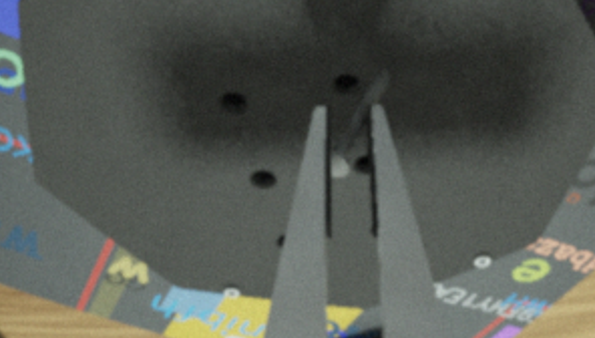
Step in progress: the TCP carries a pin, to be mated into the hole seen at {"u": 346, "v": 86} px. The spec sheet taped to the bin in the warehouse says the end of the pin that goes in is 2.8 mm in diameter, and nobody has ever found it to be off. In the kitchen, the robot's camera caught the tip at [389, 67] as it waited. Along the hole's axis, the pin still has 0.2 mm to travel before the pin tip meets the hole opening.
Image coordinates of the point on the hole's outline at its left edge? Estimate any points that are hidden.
[333, 87]
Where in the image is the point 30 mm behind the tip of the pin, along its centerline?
[333, 164]
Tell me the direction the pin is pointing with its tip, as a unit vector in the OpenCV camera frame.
[0.38, -0.59, 0.71]
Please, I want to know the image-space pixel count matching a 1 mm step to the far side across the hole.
3.5
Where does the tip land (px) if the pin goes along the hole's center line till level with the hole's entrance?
[389, 66]
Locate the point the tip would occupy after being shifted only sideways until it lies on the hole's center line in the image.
[346, 86]
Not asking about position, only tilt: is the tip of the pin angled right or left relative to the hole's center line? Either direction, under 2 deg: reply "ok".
right
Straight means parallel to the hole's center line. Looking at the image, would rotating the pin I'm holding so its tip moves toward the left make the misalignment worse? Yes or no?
No
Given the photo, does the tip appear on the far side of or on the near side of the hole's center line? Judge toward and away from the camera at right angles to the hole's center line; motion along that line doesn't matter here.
near side
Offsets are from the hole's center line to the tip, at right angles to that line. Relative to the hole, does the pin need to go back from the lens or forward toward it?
Back from the lens, 4.8 mm.
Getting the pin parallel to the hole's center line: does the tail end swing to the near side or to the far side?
far side
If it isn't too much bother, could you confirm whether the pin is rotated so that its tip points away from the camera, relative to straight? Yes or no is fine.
Yes
